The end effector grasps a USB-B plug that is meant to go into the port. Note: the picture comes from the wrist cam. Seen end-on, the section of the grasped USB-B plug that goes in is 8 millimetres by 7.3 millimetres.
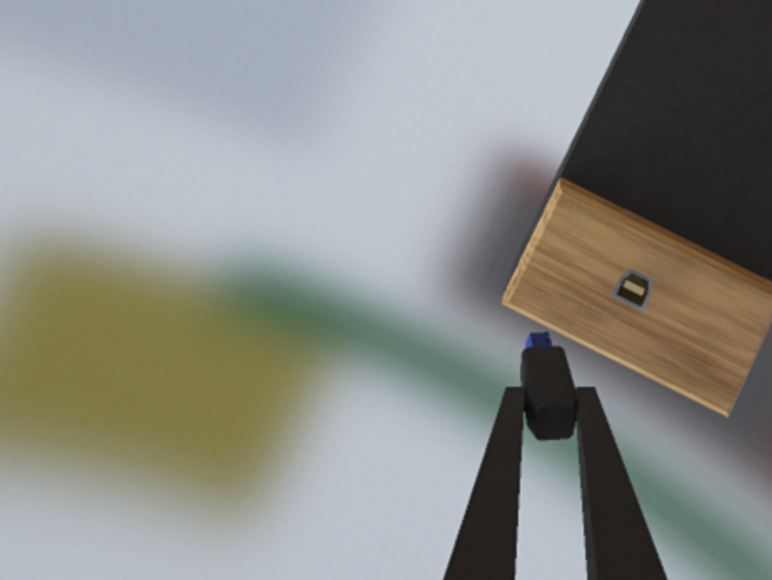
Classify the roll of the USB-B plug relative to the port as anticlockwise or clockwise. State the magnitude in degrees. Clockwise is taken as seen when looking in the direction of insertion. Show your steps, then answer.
Across its tip, its midline runs from x=525, y=344 to x=551, y=343
Matched to the port, that would run from x=526, y=339 to x=550, y=348
So it's rolled about 24° anticlockwise
Final answer: anticlockwise, 24°

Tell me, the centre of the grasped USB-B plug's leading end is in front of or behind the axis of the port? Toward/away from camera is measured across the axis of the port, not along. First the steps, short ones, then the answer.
Tip at x=538, y=344, port at x=634, y=288
Gap along the axis ≈ 5.5 mm
Pushed straight in, it lands at x=539, y=336
Its miss has a component of 43.8 px away from the viewer
Scale that way ≈ 3.31 px/mm
Offset = 43.8 / 3.31 = 13.2 mm
Final answer: behind

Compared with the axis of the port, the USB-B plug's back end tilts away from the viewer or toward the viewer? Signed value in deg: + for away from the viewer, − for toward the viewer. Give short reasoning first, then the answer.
If it were straight, the USB-B plug would be seen about 22° from end-on
It's seen about 26° from end-on
Its back end leans 26 - 22 = 4° away from the viewer, so its tip points toward the viewer
Final answer: 4

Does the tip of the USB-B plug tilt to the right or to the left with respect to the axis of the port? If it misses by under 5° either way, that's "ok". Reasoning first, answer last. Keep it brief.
Tip at x=538, y=344
30 mm back along its center line: x=549, y=399
If it were straight, that would be at x=531, y=391
The difference has a component of 17.9 px to the right
At about 3.89 px/mm, that's 17.9 / 3.89 = 4.6 mm
Its back end leans asin(4.6 / 30) = 9° that way, so its tip points to the left
Final answer: left

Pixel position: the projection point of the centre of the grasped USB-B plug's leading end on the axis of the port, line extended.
x=635, y=294
